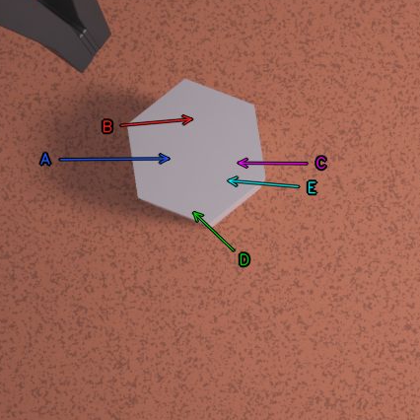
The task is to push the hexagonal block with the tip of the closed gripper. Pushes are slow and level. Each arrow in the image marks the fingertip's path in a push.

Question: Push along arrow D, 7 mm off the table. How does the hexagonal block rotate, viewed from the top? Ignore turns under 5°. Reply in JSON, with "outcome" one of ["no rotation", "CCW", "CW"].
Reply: {"outcome": "CW"}
